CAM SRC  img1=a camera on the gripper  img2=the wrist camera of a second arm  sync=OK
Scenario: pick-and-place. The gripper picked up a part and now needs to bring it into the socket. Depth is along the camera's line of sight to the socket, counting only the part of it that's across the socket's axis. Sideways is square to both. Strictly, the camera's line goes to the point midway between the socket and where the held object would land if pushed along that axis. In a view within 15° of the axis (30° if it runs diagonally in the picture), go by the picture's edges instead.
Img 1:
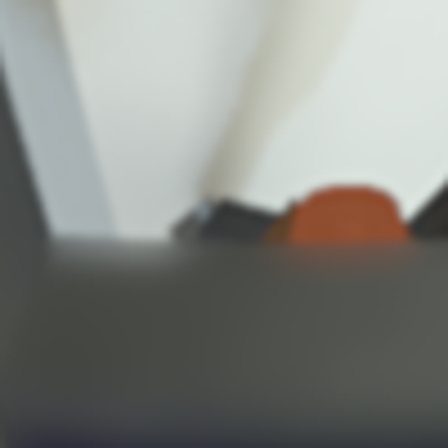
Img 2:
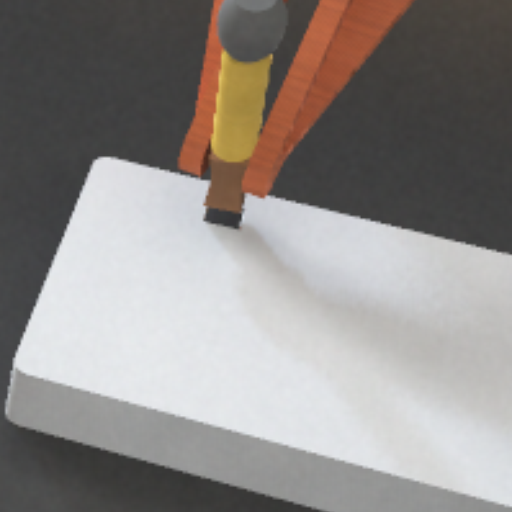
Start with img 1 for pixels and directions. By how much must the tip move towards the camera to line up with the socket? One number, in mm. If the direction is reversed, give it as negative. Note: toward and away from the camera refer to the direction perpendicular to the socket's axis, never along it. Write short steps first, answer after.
Img 1: tip at (211, 231), socket at (195, 234)
Img 2: tip at (224, 214), socket at (224, 214)
Let g be the gap along the axis, d the offset away from img 1's camera, and s the offset downward in img 1
s ≈ -1.0 mm
In img 1 it looks 1.4 mm out along the axis: 0.82 g + 0.58 d = 1.4
In img 2 it looks 0.2 mm out along the axis: 0.82 g - 0.34 d + 0.47 s = 0.2
Solving: g = 1.1 mm, d = 0.8 mm
=> 0.8
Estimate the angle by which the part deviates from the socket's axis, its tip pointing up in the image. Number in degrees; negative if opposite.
-9
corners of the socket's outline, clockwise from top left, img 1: (168, 229), (210, 195), (220, 238), (180, 272)
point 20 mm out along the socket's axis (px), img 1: (346, 302)
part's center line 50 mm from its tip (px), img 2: (253, 13)
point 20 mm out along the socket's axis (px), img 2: (249, 126)
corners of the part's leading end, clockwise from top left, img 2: (212, 199), (243, 205), (237, 229), (205, 222)
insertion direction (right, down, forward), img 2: [-0.07, 0.72, 0.69]
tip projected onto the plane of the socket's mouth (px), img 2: (223, 218)
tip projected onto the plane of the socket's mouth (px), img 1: (203, 228)
